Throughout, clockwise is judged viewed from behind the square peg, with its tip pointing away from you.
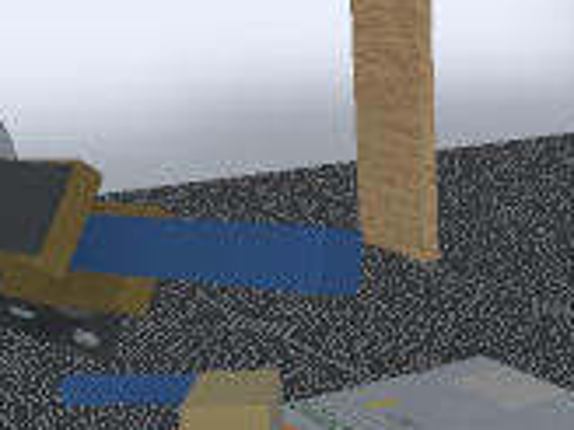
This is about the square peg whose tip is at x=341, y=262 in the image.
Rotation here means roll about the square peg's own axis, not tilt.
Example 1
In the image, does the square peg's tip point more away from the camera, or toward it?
toward
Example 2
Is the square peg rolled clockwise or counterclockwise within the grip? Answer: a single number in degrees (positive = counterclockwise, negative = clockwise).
-19.1
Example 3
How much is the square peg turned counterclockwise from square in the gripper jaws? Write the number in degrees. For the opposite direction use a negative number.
-19.1
